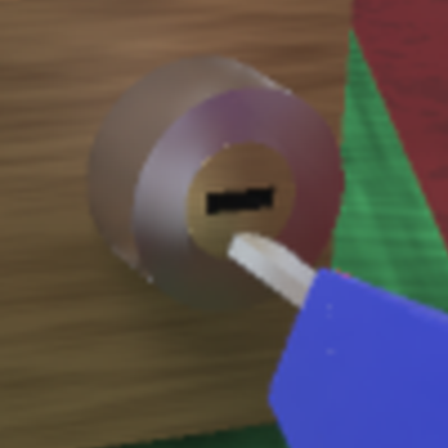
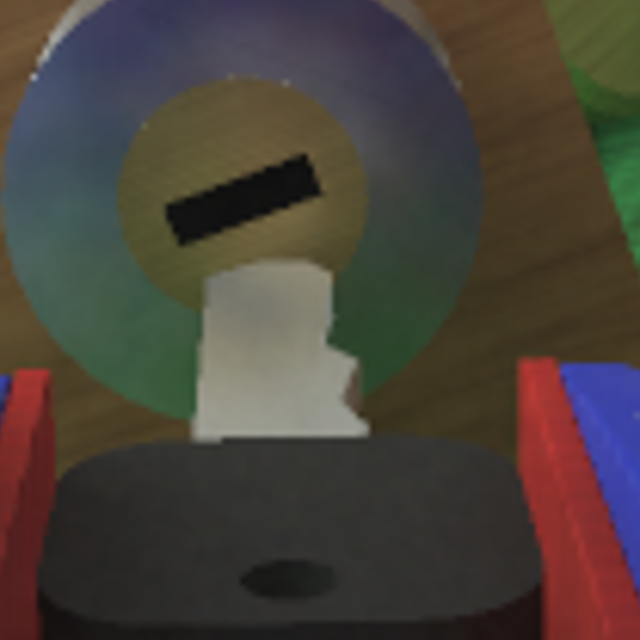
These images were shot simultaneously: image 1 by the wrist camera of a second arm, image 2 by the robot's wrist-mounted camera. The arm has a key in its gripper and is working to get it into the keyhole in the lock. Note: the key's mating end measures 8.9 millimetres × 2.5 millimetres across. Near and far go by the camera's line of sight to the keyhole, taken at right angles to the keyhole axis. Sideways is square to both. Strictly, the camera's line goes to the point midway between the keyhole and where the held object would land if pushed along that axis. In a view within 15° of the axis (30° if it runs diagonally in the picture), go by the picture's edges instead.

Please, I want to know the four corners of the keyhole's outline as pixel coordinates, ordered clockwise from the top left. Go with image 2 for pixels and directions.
(161, 205), (306, 152), (323, 194), (179, 247)

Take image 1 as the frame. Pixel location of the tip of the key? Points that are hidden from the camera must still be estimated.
(251, 244)

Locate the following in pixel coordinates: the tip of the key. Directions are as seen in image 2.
(284, 281)

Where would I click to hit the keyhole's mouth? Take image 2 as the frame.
(242, 200)

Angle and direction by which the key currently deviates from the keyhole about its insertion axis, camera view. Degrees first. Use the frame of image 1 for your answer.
19.6° clockwise

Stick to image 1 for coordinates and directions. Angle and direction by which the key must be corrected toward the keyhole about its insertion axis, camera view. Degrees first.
19.6° counterclockwise

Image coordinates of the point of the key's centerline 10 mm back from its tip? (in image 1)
(289, 272)

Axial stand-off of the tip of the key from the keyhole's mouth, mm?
2.2 mm

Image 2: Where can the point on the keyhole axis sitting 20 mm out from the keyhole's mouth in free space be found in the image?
(238, 298)

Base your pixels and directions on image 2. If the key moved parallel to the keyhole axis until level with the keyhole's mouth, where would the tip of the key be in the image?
(284, 270)

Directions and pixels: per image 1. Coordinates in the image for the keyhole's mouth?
(240, 200)

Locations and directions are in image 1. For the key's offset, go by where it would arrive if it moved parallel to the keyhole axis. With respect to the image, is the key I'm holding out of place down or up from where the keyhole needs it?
down

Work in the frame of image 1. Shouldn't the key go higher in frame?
Yes

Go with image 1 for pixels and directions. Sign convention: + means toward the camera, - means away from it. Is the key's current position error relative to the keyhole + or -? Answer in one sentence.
The error is -.

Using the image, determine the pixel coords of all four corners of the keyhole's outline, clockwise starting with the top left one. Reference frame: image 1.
(206, 193), (274, 186), (273, 208), (205, 215)

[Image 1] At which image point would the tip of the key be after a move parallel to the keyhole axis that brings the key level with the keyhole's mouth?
(243, 238)

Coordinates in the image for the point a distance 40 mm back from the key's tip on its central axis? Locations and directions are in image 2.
(290, 543)
